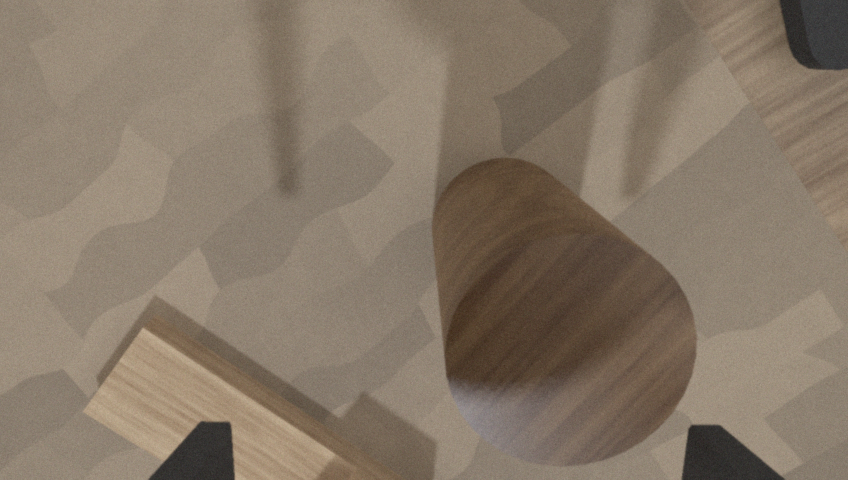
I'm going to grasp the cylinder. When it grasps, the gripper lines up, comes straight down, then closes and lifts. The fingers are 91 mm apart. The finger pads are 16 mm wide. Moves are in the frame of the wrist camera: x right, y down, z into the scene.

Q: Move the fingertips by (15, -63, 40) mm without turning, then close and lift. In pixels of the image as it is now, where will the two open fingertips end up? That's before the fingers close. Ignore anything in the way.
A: (336, 163) and (683, 168)

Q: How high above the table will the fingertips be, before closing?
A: 18 mm

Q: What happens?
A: It's held firmly, and lifts cleanly.
